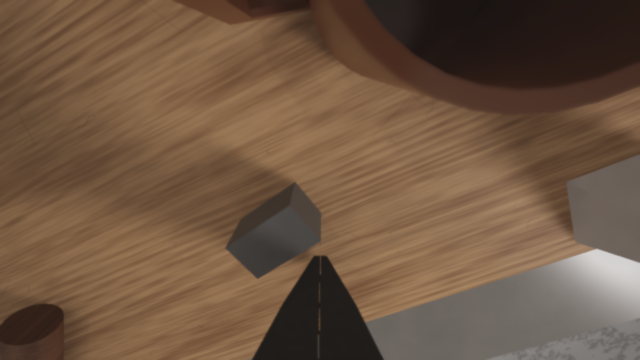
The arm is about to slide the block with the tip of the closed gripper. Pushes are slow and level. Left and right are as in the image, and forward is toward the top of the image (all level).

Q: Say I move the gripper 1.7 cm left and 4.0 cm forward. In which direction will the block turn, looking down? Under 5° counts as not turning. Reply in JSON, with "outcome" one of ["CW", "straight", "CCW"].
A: {"outcome": "CCW"}

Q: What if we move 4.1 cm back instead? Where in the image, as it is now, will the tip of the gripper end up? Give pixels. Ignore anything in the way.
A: (320, 317)
